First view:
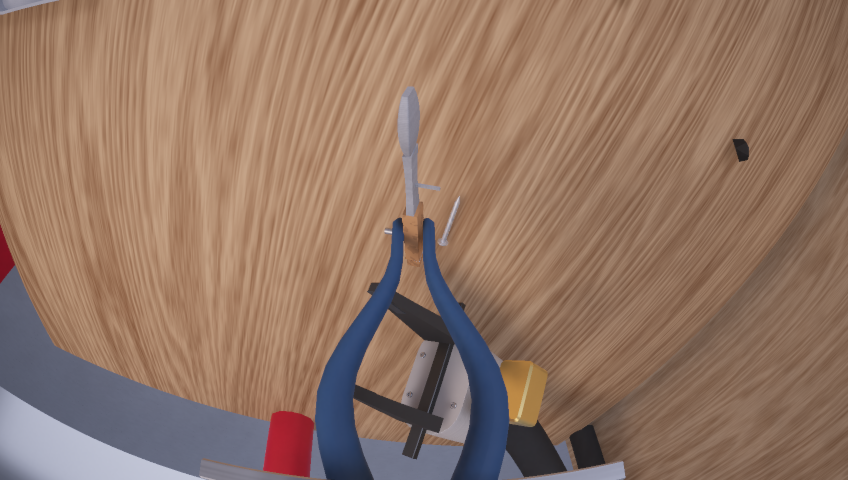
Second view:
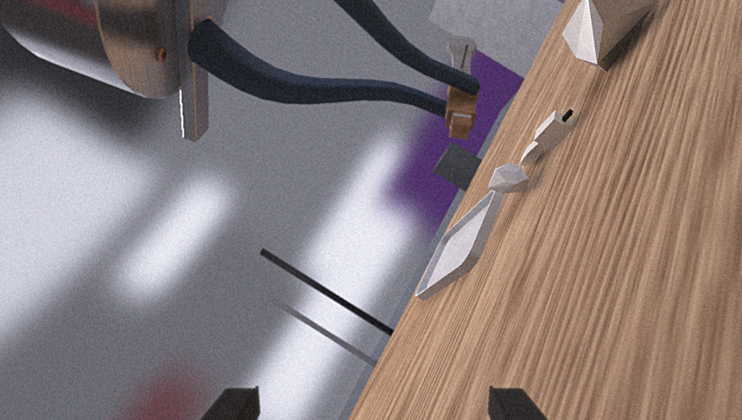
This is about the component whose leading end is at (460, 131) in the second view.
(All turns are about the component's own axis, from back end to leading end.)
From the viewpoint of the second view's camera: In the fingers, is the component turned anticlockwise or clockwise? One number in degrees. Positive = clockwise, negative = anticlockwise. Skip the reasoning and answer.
-15
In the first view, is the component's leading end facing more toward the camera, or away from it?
Away
